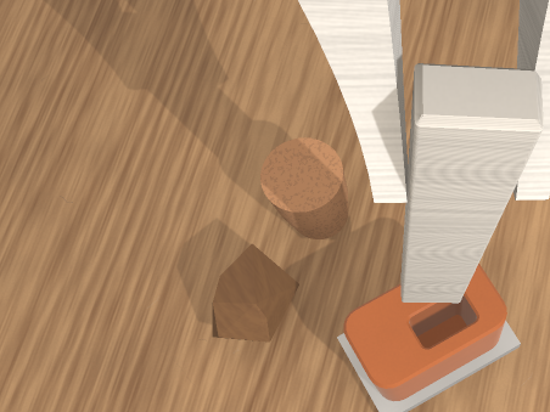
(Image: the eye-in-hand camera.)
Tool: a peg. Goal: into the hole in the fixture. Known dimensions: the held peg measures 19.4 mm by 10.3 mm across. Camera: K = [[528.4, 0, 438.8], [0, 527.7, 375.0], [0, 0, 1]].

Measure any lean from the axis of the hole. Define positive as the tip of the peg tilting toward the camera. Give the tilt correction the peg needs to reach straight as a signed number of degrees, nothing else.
5

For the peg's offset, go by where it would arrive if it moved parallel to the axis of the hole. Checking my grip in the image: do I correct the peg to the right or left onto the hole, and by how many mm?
Right, 3.4 mm

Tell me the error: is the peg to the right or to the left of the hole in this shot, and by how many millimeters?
To the left, 3.4 millimeters

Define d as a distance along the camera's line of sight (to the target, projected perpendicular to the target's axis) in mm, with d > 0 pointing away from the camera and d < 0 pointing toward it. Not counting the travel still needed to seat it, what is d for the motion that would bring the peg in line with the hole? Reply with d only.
-6.6

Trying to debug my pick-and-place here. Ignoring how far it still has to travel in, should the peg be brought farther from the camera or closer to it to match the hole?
Closer

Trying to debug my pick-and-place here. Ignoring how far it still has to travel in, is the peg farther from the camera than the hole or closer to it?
Farther

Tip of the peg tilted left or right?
Left

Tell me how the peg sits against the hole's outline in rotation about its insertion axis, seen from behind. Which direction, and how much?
Clockwise, 29 degrees
